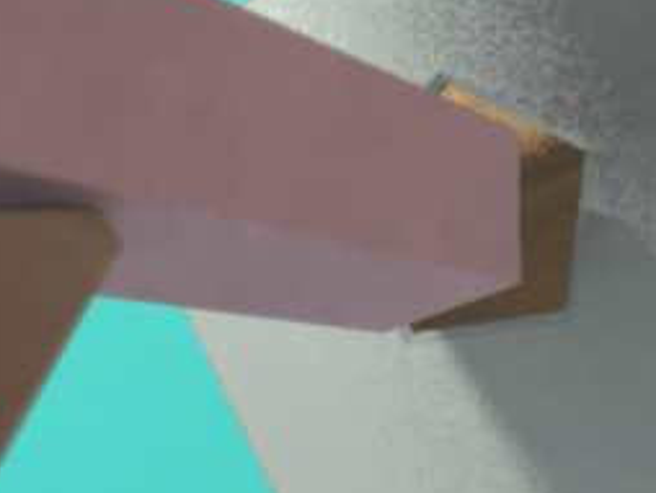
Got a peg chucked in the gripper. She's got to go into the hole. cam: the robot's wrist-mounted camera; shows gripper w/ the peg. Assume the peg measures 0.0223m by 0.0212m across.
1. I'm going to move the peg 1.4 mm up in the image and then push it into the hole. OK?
Not yet. That move goes the wrong way. Swing the peg's rear end 10° down in the image and 4° towards the camera, pivoting on its tip. Roll it 10° clockwise, as seen from its rear end. Move the peg 1.4 mm down in the image. Then slide it straight in.
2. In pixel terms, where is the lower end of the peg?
(420,210)
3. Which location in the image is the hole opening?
(466,215)
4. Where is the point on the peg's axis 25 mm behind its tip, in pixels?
(305,176)
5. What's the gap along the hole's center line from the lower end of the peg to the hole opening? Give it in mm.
16.7 mm
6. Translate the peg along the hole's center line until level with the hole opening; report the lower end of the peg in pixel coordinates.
(467,200)
